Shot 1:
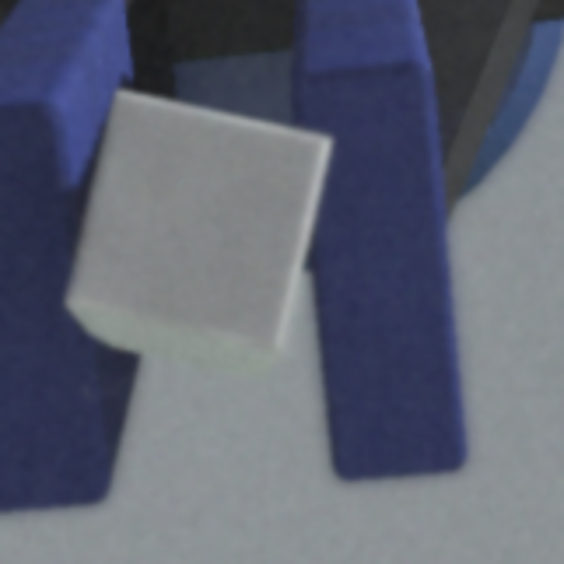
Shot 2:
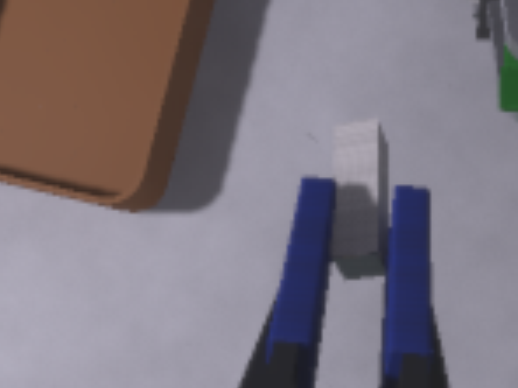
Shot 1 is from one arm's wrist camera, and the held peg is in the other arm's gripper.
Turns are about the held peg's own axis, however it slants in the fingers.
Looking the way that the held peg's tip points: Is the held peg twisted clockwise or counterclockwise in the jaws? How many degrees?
counterclockwise, 19 deg
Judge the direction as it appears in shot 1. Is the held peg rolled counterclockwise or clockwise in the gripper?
clockwise
